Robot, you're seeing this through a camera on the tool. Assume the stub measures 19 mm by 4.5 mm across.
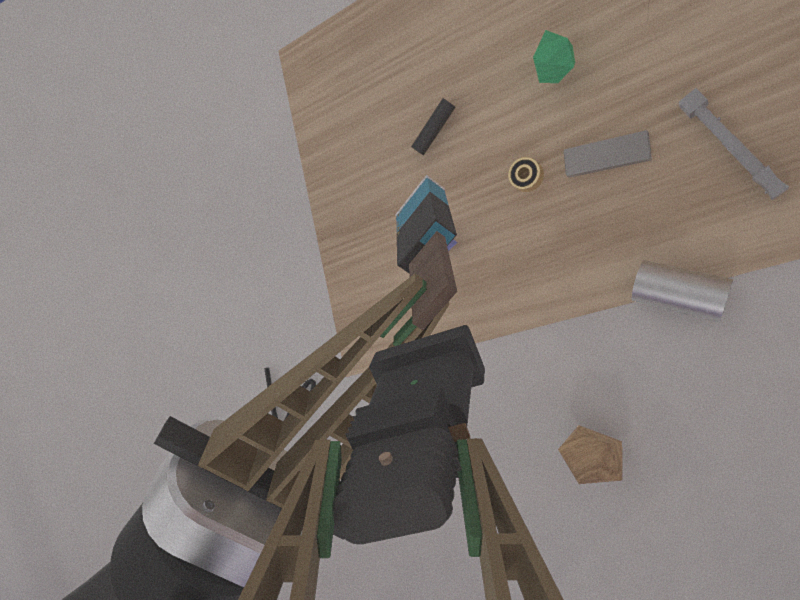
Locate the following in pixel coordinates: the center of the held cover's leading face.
[429, 361]

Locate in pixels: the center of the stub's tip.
[434, 307]

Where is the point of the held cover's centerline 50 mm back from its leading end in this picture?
[403, 459]

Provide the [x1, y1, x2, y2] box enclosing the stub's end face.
[412, 284, 457, 330]

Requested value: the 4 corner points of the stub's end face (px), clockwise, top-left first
[447, 284], [457, 291], [422, 330], [412, 323]

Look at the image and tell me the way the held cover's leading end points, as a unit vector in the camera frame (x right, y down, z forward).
[0.17, -0.35, 0.92]

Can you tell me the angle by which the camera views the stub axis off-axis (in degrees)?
28°

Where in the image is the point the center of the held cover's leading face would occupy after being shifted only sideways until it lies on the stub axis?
[440, 350]

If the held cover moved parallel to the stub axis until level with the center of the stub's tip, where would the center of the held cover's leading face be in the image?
[424, 318]

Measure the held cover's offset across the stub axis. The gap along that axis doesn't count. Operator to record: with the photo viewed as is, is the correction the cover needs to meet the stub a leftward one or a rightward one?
Rightward

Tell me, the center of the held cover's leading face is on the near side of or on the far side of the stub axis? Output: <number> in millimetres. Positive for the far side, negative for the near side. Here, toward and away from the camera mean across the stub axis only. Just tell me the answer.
3

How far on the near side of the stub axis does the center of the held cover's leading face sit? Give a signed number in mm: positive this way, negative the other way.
-3

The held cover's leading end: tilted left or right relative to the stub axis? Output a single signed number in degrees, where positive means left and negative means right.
-9

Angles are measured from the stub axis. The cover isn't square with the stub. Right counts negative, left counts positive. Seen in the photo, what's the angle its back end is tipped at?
9°

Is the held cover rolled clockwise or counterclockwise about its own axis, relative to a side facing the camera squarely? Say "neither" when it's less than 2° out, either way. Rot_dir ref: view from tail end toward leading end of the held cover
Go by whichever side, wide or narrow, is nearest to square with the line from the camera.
Counterclockwise

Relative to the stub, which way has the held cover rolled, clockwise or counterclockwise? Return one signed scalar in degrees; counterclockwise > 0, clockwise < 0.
-30

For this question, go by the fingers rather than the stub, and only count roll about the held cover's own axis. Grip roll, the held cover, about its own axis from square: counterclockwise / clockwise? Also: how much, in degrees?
Counterclockwise, 22°

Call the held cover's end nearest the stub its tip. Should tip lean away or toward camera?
toward
